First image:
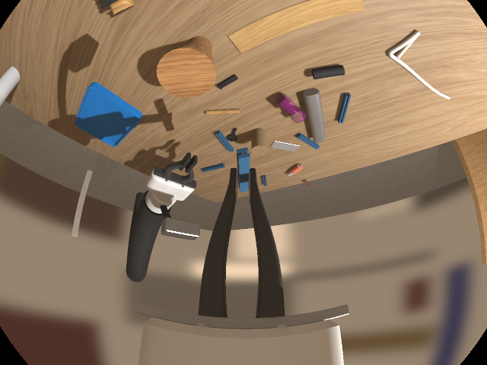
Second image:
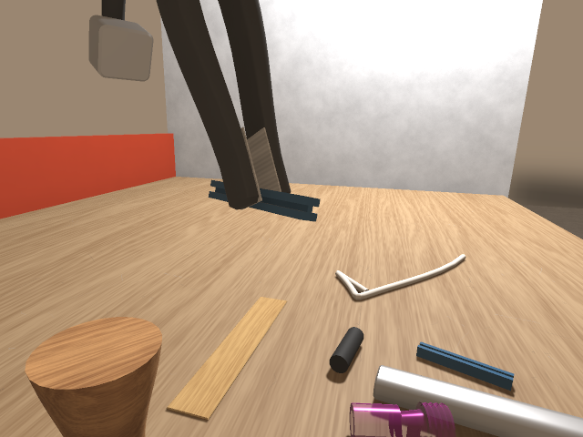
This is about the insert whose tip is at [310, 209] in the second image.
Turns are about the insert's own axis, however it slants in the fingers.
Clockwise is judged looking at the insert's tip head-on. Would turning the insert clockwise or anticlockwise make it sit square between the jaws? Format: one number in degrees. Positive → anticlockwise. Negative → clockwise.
14
